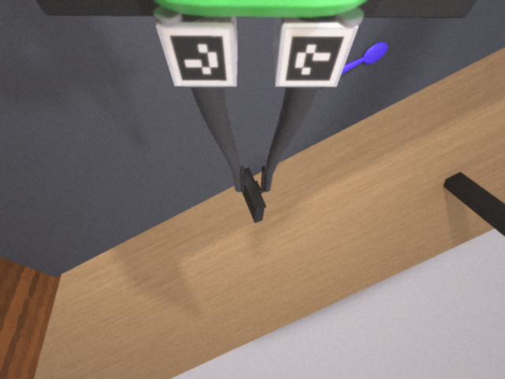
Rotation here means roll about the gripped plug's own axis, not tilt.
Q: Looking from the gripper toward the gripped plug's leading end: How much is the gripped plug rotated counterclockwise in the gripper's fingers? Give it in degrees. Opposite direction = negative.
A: 21
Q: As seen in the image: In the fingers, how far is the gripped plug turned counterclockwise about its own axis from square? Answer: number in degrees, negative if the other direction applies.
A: 21
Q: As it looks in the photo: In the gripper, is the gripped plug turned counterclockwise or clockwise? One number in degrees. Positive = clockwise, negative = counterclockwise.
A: -21
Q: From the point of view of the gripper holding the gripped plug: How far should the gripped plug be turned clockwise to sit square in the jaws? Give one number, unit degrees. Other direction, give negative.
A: 21
